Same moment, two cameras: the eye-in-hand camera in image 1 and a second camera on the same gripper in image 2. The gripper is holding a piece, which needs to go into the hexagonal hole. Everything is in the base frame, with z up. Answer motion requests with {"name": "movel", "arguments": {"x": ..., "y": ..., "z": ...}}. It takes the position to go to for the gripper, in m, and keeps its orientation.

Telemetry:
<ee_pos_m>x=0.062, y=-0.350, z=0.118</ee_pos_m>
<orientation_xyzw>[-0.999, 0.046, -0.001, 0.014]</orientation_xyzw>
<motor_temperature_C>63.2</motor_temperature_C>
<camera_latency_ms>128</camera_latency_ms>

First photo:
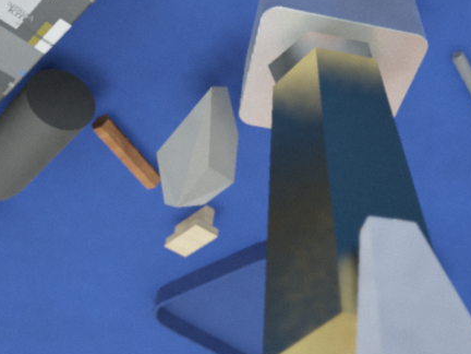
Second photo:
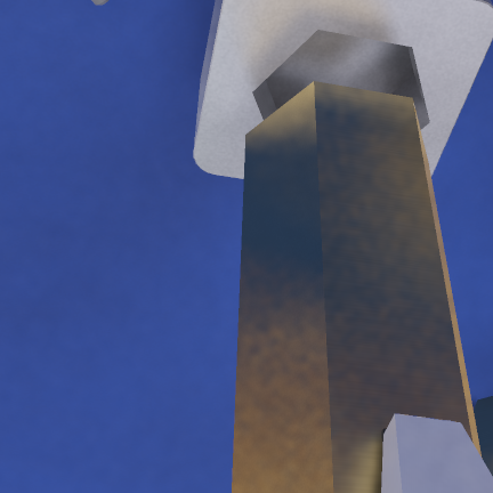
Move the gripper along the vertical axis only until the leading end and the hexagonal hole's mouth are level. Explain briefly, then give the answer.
Now at x=0.062, y=-0.350, z=0.118
Move by x=0.000, y=0.000, z=-0.013
x: 0.062 + 0.000 = 0.062
y: -0.350 + 0.000 = -0.350
z: 0.118 - 0.013 = 0.105
Answer: {"name": "movel", "arguments": {"x": 0.062, "y": -0.350, "z": 0.105}}
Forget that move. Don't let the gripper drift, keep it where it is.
{"name": "movel", "arguments": {"x": 0.062, "y": -0.350, "z": 0.118}}
